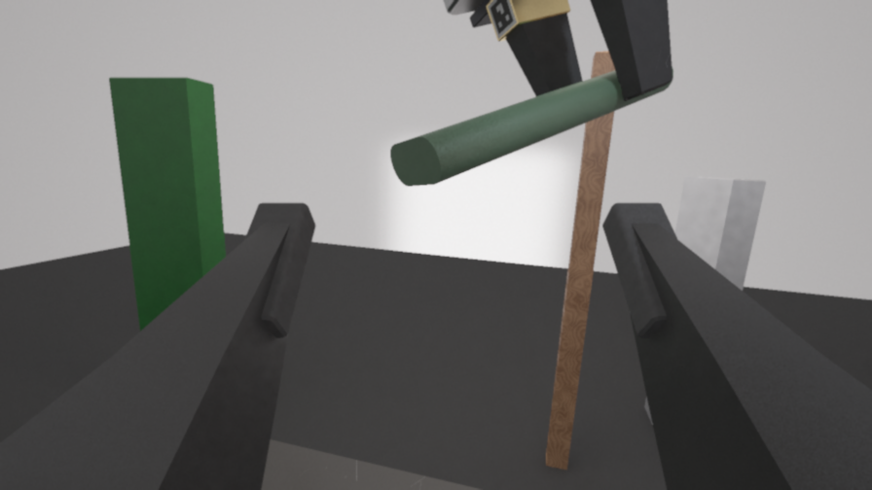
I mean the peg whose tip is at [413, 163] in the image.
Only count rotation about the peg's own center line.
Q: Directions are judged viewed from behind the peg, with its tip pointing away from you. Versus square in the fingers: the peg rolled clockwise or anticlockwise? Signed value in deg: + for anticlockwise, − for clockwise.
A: 8.0

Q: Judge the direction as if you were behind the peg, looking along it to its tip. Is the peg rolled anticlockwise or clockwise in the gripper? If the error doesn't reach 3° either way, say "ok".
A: anticlockwise

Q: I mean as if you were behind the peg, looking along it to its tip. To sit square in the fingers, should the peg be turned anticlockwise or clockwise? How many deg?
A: clockwise, 8.0°
